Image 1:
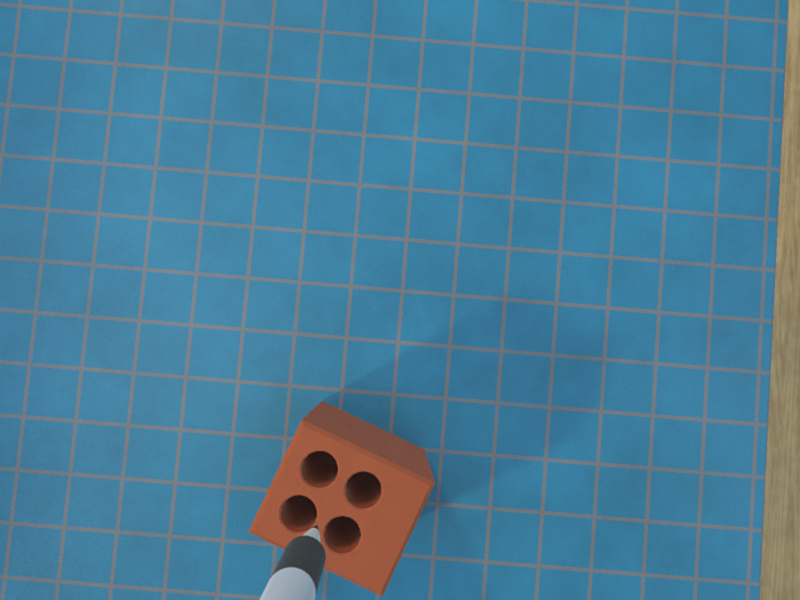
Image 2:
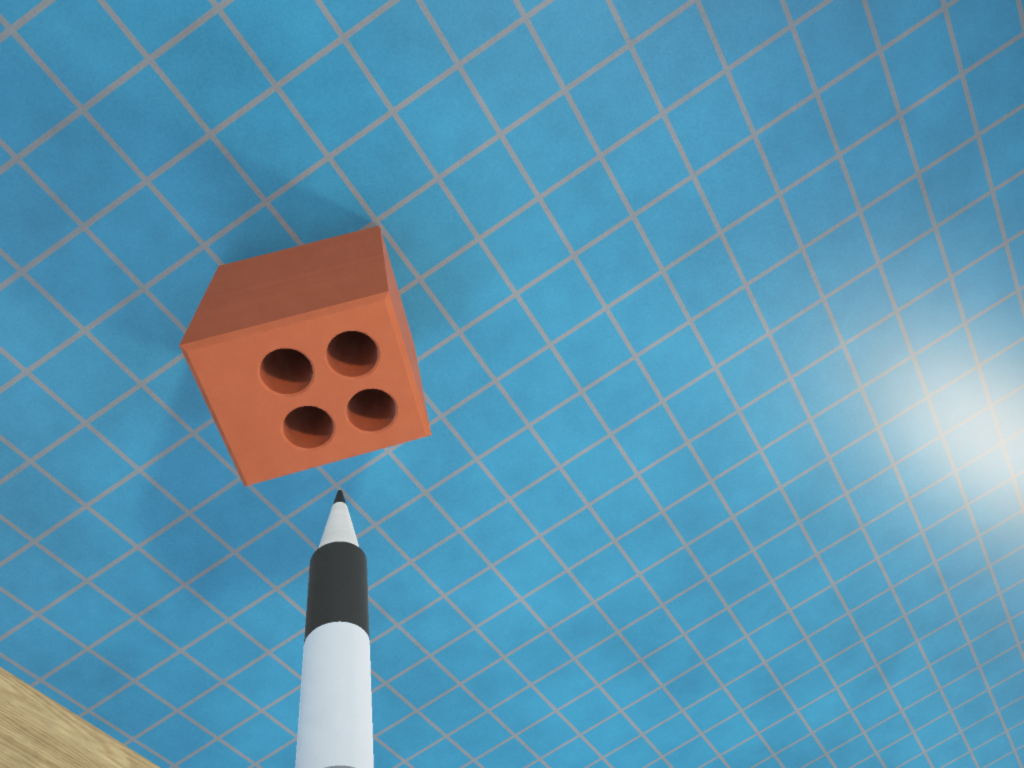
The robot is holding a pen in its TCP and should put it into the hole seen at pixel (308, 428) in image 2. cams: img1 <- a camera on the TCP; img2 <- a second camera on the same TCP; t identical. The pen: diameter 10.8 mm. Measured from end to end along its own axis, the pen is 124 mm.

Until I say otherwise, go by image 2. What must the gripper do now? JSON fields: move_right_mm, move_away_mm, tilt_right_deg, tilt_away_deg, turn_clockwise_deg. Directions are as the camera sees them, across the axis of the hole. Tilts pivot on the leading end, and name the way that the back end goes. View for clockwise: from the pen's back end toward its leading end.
{"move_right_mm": -8.4, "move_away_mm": 8.5, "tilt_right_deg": 0, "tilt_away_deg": 0, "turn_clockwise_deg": 0}
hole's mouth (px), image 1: (363, 490)
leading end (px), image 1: (316, 527)
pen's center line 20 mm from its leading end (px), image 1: (306, 551)
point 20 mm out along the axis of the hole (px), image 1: (360, 505)
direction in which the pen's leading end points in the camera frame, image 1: [-0.01, 0.05, 1.00]
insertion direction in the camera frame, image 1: [-0.01, 0.05, 1.00]
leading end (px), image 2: (339, 491)
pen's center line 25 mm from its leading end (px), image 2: (338, 566)
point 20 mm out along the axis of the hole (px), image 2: (304, 468)
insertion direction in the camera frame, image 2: [-0.19, -0.44, 0.88]
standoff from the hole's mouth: 42.4 mm
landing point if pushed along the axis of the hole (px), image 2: (341, 402)
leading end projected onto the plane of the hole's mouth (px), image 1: (330, 490)
